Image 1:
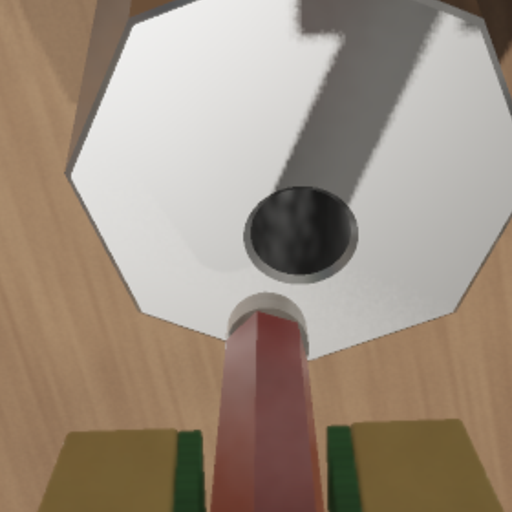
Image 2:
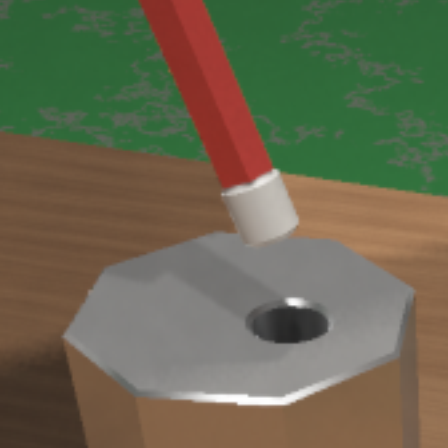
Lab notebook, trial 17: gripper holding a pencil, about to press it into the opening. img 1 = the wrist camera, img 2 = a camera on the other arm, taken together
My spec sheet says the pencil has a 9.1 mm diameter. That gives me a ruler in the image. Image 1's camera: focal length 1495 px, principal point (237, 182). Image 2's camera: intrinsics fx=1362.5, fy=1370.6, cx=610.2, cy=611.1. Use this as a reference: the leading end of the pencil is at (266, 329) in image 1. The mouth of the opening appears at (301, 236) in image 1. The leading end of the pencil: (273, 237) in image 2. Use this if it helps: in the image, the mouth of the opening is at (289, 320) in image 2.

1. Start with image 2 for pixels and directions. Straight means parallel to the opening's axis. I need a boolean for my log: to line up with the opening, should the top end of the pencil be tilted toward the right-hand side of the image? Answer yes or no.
yes
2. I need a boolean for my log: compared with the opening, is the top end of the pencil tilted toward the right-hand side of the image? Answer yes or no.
no
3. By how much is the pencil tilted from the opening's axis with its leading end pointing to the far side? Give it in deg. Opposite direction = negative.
-11
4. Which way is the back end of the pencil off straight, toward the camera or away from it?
Away from the camera, by 11°.
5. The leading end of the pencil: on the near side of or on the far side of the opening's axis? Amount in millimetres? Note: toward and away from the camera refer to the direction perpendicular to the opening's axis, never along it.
4.9 mm to the near side
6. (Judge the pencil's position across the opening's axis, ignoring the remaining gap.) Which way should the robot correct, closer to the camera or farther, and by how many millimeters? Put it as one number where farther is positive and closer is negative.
+4.9 mm
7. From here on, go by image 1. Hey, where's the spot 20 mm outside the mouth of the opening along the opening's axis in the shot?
(309, 329)
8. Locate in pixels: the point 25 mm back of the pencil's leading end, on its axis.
(267, 392)
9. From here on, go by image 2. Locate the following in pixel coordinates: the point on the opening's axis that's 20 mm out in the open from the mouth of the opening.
(277, 204)
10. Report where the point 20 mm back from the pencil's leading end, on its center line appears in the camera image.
(216, 105)
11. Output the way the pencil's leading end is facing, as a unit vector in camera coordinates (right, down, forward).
[0.28, 0.79, 0.55]
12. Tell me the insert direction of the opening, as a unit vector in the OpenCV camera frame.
[-0.06, 0.75, 0.66]
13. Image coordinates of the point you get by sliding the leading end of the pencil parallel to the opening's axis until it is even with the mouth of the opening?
(284, 336)
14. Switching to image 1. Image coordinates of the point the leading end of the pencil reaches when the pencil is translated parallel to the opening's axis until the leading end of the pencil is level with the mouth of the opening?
(263, 249)
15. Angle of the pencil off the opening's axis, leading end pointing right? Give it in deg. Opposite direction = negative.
0
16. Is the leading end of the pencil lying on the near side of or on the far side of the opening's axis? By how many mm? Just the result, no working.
1.6 mm to the far side
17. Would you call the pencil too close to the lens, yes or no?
No
